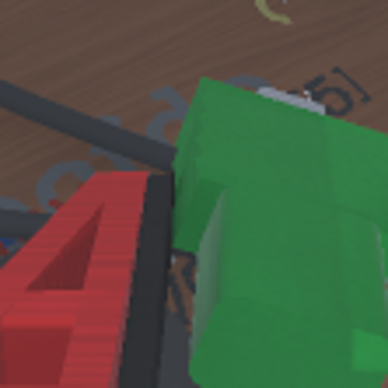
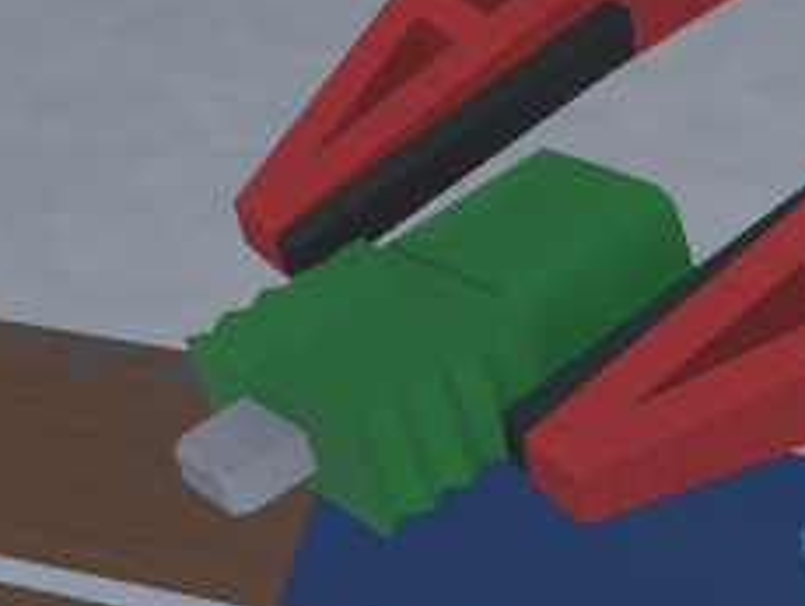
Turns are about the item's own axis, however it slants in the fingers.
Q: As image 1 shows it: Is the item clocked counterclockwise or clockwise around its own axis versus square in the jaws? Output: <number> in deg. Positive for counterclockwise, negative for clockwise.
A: -19
